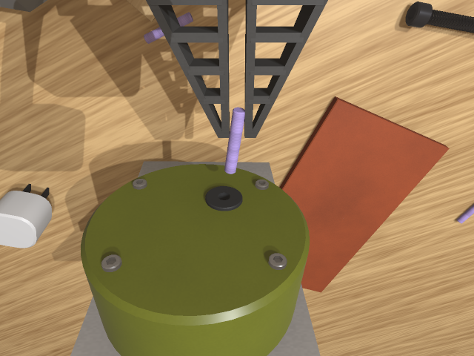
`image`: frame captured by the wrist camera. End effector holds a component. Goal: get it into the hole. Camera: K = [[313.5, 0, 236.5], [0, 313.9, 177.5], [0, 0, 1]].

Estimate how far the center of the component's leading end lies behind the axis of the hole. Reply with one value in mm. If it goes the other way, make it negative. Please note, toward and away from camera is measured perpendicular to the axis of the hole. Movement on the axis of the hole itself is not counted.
10.0

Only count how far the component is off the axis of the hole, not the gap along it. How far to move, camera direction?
10.0 mm toward the camera.
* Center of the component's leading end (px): (230, 170)
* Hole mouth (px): (224, 196)
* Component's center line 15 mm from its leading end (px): (234, 142)
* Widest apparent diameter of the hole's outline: 13 px
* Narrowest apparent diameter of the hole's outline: 8 px
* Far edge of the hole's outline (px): (224, 192)
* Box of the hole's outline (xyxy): [217, 192, 230, 200]
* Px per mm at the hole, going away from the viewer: 1.4
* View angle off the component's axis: 53.4°
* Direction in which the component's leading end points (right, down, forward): [-0.14, 0.78, 0.61]
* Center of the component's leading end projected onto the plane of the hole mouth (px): (229, 183)
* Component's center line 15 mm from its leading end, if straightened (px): (231, 140)
